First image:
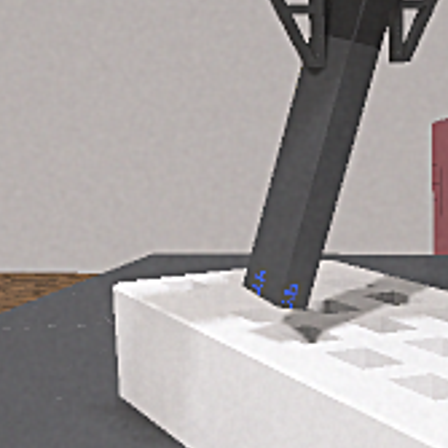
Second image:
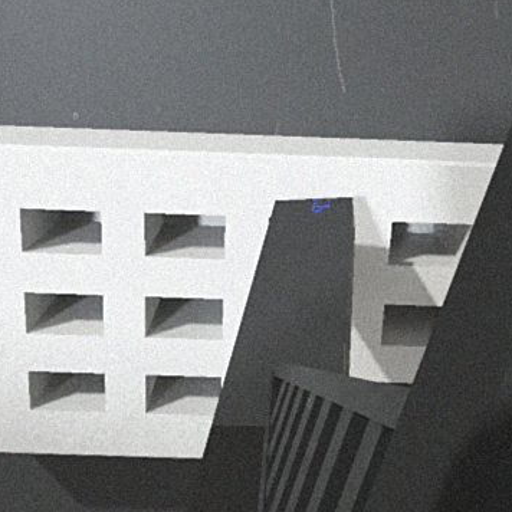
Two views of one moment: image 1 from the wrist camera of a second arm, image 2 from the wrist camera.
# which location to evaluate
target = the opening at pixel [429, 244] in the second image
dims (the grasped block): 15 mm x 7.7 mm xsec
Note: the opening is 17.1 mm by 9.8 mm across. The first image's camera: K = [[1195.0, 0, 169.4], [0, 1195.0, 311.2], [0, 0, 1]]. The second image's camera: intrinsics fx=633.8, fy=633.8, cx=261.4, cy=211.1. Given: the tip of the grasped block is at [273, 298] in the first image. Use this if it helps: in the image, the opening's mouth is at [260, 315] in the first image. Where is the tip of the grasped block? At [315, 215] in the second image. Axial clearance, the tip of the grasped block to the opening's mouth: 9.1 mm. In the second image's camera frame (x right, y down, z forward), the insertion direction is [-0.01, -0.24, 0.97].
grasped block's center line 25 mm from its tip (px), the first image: [304, 189]
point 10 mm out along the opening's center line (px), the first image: [258, 274]
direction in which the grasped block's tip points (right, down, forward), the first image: [-0.24, 0.94, 0.23]
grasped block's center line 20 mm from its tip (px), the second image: [306, 272]
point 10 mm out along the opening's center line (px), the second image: [443, 259]
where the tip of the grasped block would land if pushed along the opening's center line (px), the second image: [311, 205]
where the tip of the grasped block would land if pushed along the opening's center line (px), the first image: [275, 338]

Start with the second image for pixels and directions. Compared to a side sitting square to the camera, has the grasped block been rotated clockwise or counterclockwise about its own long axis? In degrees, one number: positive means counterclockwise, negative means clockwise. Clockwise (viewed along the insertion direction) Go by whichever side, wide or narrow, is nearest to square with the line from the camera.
13

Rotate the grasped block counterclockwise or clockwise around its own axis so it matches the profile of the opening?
clockwise

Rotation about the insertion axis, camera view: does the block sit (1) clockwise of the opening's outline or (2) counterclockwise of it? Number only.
2

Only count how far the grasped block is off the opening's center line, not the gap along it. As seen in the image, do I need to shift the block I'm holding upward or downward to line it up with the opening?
downward

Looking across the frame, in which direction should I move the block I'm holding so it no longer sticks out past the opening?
To the right.

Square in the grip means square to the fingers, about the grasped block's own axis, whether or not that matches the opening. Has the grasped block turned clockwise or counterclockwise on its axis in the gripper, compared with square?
counterclockwise

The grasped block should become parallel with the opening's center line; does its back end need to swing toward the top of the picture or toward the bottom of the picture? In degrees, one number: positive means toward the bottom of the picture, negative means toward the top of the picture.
-15

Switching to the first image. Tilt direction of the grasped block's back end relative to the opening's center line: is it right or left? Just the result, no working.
right

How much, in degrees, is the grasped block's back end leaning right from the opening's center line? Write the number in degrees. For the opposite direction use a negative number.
17

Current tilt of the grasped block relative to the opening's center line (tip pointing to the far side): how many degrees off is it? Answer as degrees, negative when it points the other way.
2

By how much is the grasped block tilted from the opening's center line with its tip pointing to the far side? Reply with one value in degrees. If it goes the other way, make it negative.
2
